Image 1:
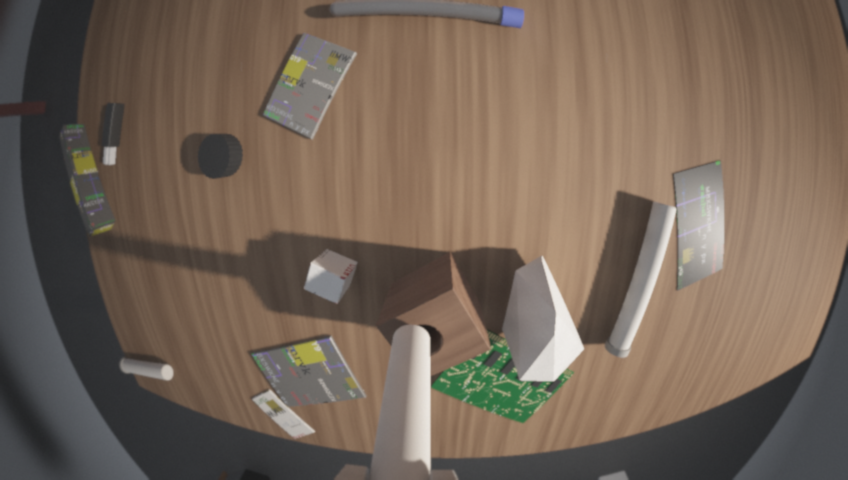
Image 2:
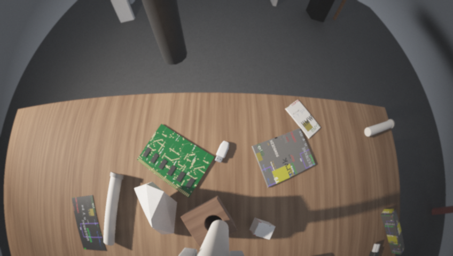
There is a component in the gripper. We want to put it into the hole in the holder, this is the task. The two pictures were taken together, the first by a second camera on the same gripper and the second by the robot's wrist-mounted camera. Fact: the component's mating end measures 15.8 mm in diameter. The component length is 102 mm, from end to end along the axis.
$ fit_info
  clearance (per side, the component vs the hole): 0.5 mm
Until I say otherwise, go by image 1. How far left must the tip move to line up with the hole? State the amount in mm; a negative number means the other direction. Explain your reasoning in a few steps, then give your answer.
Tip at [411, 338], hole at [423, 341]
Gap along the axis ≈ 3.0 mm
Pushed straight in, it lands at [412, 334]
Its miss has a component of 11.8 px left
Scale that way ≈ 2.24 px/mm
Offset = 11.8 / 2.24 = 5.3 mm
Answer: -5.3

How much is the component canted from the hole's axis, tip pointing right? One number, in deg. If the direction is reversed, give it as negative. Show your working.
Tip at [411, 338]
50 mm back along its center line: [403, 427]
If it were straight, that would be at [397, 425]
The difference has a component of 7.0 px right
At about 3.29 px/mm, that's 7.0 / 3.29 = 2.1 mm
Its rear end leans asin(2.1 / 50) = 2° that way, so its tip points left
Answer: -2

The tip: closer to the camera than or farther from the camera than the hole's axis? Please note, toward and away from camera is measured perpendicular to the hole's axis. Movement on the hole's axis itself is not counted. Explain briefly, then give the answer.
Image 1: tip at [411, 338], hole at [423, 341]
Image 2: tip at [219, 227], hole at [214, 223]
Let g be the gap along the axis, d the offset away from image 1's camera, and s the offset to the right in image 1
s ≈ -5.3 mm
In image 1 it looks -0.5 mm out along the axis: 0.57 g + 0.82 d + 0.03 s = -0.5
In image 2 it looks 3.0 mm out along the axis: 0.23 g - 0.97 d + 0.02 s = 3.0
Solving: g = 3.0 mm, d = -2.5 mm
Answer: closer

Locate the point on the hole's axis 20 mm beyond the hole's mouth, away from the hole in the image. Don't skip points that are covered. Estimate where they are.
[420, 368]

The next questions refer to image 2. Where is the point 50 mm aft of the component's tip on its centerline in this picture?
[215, 245]

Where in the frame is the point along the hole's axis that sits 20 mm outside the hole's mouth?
[213, 229]

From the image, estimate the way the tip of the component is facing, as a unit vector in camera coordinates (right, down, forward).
[0.00, 0.36, 0.93]

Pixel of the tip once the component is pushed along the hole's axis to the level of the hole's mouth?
[219, 227]
